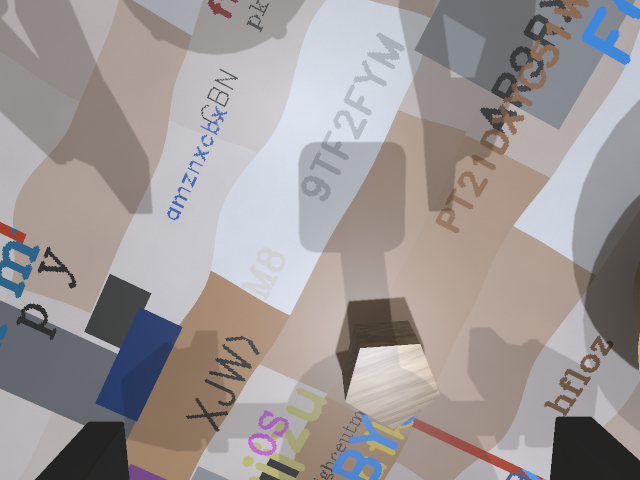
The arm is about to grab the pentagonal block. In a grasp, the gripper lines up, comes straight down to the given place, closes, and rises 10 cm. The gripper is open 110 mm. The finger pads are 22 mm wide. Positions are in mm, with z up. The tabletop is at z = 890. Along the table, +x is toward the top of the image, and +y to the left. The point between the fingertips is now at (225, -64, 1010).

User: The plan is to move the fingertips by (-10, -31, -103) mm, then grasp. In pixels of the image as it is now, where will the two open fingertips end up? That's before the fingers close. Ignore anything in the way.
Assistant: (280, 339) and (512, 336)

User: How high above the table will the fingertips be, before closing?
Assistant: 17 mm

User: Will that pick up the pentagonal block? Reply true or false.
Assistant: true
